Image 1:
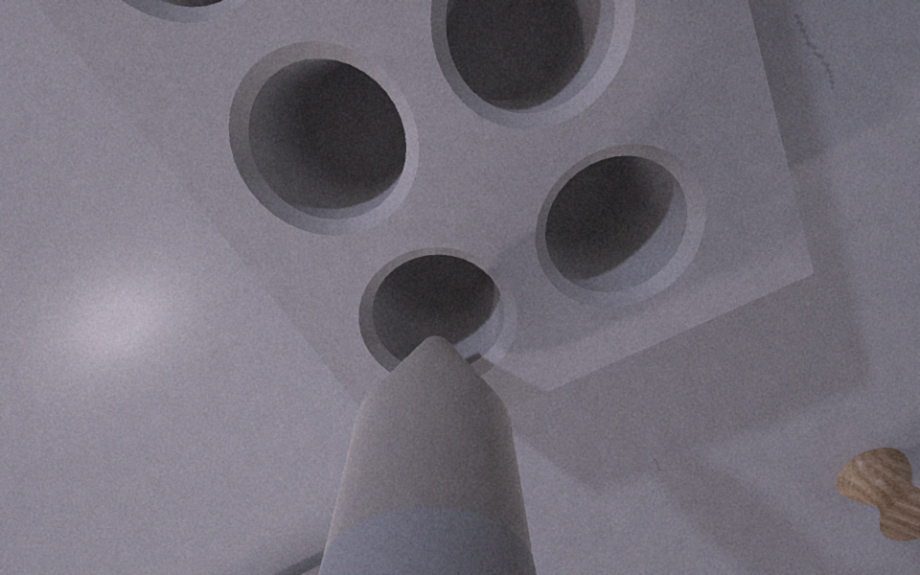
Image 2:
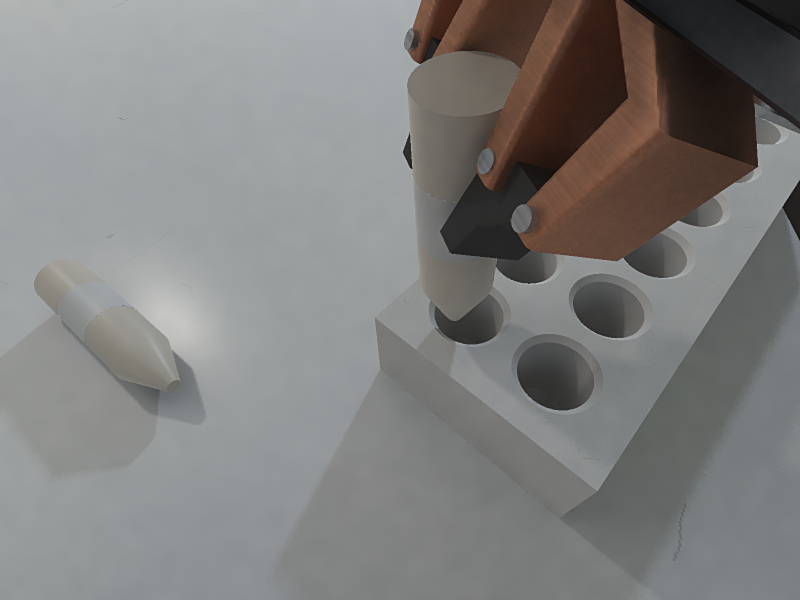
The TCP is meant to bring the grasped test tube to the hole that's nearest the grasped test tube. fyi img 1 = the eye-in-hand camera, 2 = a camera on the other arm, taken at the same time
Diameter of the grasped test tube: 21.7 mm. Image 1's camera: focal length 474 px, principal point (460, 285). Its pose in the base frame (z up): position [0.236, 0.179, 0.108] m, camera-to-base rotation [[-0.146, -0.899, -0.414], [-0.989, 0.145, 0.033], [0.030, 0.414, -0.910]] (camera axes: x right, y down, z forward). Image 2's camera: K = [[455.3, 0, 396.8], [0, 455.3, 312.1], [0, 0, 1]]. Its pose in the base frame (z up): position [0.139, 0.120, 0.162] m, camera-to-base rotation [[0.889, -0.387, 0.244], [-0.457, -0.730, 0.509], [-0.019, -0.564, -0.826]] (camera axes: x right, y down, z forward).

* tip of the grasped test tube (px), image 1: (435, 348)
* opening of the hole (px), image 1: (438, 321)
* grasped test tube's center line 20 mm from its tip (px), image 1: (433, 433)
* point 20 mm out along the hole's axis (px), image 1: (436, 394)
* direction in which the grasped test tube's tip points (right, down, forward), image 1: [-0.03, -0.47, 0.88]
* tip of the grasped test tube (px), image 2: (454, 313)
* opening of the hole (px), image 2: (469, 311)
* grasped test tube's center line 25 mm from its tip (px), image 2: (456, 266)
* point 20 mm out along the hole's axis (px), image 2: (477, 273)
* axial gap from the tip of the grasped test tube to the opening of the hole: 0.3 mm
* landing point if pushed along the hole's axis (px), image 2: (454, 314)
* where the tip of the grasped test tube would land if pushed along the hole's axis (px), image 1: (435, 347)
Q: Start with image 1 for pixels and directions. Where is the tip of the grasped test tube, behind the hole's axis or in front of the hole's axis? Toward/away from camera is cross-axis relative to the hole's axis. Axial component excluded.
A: behind
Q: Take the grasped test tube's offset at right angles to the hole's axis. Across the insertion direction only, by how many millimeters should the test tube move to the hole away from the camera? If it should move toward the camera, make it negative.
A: -5.2 mm
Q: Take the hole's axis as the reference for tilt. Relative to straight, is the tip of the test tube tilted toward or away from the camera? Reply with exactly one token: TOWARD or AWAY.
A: TOWARD
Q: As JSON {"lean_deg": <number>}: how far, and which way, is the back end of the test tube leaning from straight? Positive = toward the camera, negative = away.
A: {"lean_deg": -4}
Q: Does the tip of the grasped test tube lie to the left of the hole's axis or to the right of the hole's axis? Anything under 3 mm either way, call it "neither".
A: neither
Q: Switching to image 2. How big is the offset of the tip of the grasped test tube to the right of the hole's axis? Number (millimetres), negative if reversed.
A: -4.7
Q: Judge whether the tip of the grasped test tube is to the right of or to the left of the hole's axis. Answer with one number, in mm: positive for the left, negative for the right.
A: +4.7
